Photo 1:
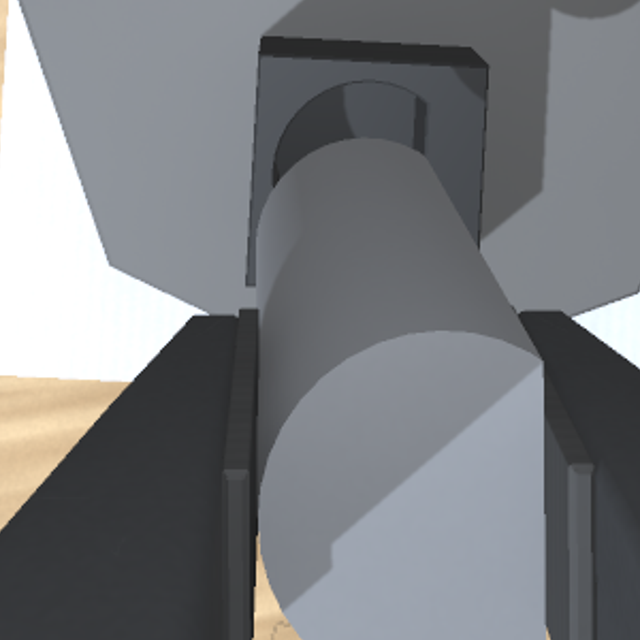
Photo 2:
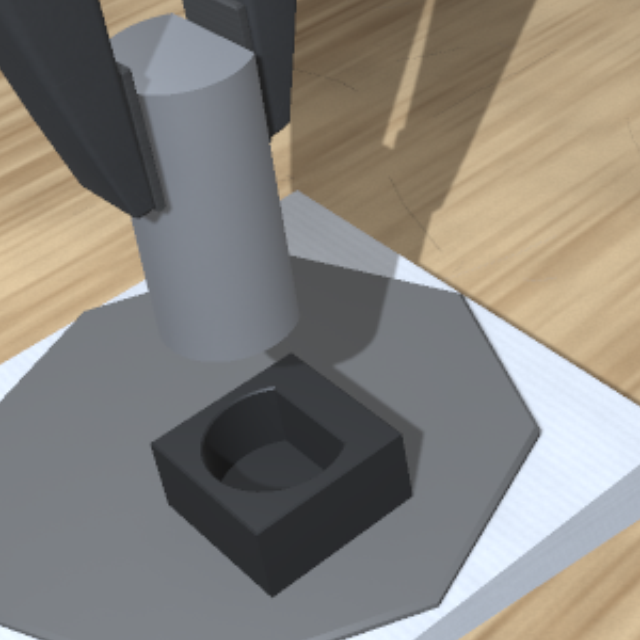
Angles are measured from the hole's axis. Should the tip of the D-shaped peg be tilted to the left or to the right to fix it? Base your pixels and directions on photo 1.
The tip should be tilted to the right.
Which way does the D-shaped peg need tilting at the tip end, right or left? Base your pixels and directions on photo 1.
Right
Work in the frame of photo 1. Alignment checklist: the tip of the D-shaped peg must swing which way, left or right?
right
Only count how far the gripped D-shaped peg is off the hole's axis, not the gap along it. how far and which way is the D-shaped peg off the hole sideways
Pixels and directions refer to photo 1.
2 mm left
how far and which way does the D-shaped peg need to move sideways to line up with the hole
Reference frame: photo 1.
2 mm right
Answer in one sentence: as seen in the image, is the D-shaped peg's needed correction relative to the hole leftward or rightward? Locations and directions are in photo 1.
Its needed correction is rightward.
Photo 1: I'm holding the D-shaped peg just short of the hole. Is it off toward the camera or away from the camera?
It's off toward the camera.
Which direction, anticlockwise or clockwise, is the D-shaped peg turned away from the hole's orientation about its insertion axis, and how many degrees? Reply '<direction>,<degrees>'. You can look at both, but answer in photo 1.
anticlockwise,4
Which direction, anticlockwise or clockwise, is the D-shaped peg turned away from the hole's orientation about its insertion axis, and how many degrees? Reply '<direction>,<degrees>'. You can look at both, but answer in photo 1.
anticlockwise,4
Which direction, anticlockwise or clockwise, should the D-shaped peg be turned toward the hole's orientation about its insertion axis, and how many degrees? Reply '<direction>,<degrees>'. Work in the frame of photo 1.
clockwise,4
